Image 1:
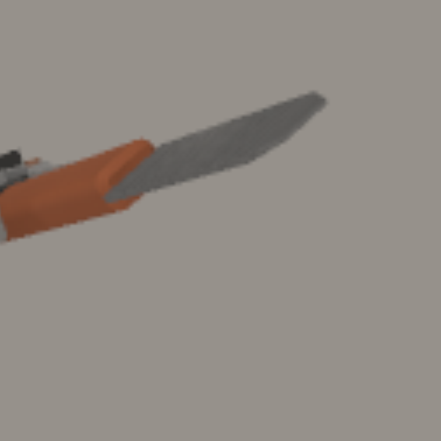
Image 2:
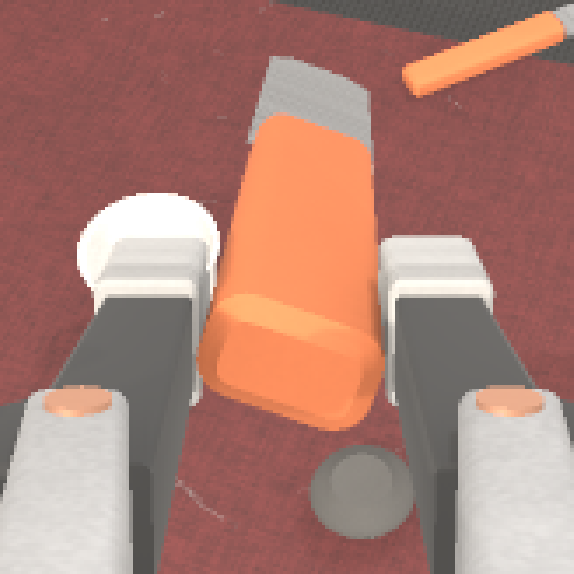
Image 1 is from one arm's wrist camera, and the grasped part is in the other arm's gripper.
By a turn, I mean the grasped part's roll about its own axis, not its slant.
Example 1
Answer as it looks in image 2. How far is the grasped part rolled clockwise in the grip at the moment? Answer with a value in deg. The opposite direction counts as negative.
19
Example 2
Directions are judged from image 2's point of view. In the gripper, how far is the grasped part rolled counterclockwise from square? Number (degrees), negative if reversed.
-19
